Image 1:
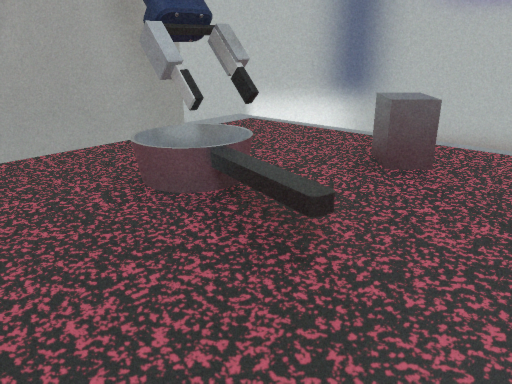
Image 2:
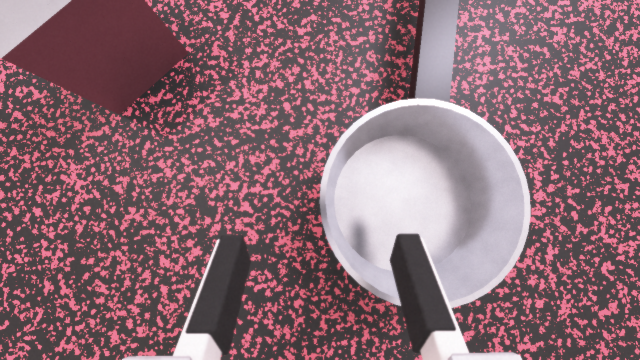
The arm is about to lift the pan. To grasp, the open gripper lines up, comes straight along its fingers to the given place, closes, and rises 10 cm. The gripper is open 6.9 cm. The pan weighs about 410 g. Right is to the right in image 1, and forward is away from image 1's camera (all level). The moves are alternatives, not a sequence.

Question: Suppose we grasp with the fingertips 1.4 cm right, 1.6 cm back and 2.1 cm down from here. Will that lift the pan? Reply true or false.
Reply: false

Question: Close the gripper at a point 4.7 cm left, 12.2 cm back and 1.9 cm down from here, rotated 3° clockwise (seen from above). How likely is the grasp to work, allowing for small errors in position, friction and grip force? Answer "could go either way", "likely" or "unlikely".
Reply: unlikely

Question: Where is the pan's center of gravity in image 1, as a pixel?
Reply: [199, 162]
